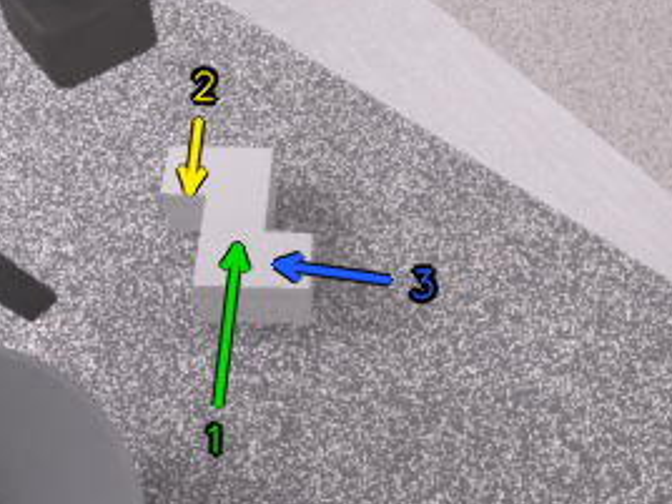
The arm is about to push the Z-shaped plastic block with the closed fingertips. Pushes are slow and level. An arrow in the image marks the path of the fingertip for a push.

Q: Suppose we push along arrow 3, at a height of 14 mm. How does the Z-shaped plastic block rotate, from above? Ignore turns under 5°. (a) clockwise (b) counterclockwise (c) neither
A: a
